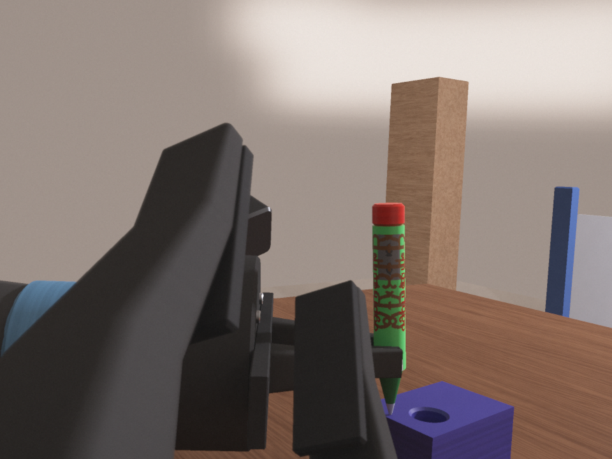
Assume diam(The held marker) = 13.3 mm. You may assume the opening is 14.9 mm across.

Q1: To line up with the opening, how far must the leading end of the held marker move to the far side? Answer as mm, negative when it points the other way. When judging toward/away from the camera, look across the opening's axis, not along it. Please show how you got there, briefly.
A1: Leading end at x=390, y=414, opening at x=429, y=414
Gap along the axis ≈ 0.2 mm
Pushed straight in, it lands at x=390, y=414
Its miss has a component of 4.2 px to the near side
Scale that way ≈ 0.9 px/mm
Offset = 4.2 / 0.9 = 4.7 mm
=> 4.7
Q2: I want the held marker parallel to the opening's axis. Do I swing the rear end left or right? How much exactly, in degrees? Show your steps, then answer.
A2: Leading end at x=390, y=414
50 mm back along its center line: x=389, y=298
If it were straight, that would be at x=396, y=298
The difference has a component of 7.2 px left
At about 2.42 px/mm, that's 7.2 / 2.42 = 3.0 mm
Its rear end leans asin(3.0 / 50) = 3° that way, so its leading end points right
=> Right, 3°
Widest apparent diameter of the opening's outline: 36 px
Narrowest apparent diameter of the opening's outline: 13 px
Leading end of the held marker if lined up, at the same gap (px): x=429, y=414
